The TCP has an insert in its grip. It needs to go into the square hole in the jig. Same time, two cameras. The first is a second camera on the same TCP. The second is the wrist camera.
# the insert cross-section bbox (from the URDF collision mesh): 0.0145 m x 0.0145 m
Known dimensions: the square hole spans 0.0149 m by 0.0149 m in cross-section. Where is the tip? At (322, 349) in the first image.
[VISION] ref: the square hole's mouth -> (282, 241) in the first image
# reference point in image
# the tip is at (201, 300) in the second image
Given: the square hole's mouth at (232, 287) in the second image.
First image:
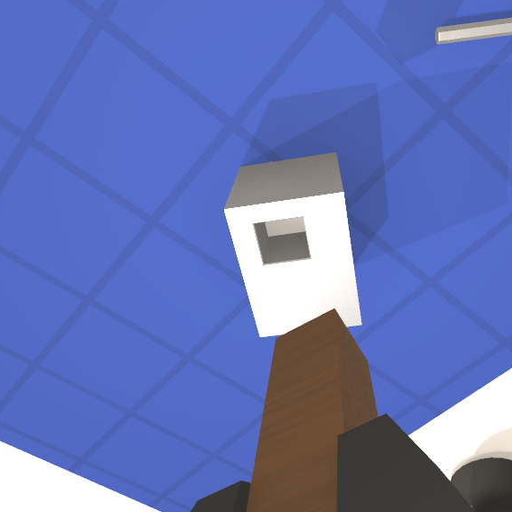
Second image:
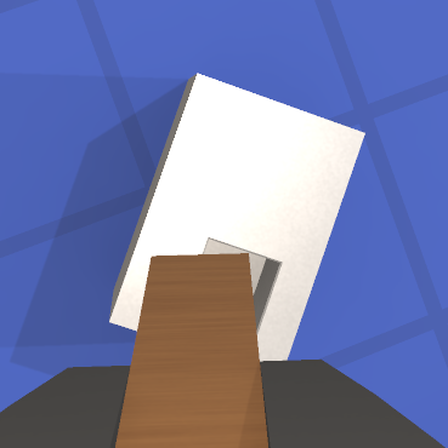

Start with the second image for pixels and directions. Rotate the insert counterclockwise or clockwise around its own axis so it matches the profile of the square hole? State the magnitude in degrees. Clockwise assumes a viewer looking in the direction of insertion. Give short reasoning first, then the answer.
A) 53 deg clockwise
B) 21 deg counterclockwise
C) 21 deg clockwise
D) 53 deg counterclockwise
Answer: Across its tip, its midline runs from (153, 301) to (249, 298)
Matched to the square hole, that would run from (155, 285) to (246, 315)
So it's rolled about 21° counterclockwise
Answer: C
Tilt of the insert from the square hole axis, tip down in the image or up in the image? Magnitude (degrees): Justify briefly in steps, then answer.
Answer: Tip at (201, 300)
30 mm back along its center line: (197, 400)
If it were straight, that would be at (218, 350)
The difference has a component of 51.0 px down in the image
At about 8.41 px/mm, that's 51.0 / 8.41 = 6.1 mm
Its tail end leans asin(6.1 / 30) = 12° that way, so its tip points up in the image
Answer: 12 deg up
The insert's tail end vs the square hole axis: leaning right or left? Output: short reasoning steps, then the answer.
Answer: Tip at (201, 300)
30 mm back along its center line: (197, 400)
If it were straight, that would be at (218, 350)
The difference has a component of 20.0 px left
At about 8.39 px/mm, that's 20.0 / 8.39 = 2.4 mm
Its tail end leans asin(2.4 / 30) = 5° that way, so its tip points right
Answer: left
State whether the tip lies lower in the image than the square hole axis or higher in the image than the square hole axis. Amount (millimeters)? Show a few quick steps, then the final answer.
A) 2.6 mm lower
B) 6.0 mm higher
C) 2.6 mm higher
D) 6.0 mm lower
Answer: Tip at (201, 300), square hole at (232, 287)
Gap along the axis ≈ 41.2 mm
Pushed straight in, it lands at (187, 257)
Its miss has a component of 30.6 px up in the image
Scale that way ≈ 5.13 px/mm
Offset = 30.6 / 5.13 = 6.0 mm
Answer: B
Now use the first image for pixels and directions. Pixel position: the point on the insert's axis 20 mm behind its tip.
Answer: (323, 421)
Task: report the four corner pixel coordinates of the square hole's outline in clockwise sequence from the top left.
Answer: (253, 224), (302, 217), (310, 258), (263, 264)
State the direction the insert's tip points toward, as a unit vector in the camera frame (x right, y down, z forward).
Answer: [0.03, -0.23, 0.97]
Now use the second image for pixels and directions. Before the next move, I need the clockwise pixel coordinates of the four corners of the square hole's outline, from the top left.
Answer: (209, 239), (280, 263), (255, 335), (183, 311)
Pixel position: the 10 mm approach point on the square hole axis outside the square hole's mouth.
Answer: (237, 297)
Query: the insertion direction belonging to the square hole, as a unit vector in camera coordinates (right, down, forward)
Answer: [-0.11, 0.01, 0.99]
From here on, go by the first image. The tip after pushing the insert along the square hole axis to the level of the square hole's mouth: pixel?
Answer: (317, 244)
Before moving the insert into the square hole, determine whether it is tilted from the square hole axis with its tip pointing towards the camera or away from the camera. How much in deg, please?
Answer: 12 deg away
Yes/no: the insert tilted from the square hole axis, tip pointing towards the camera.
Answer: no
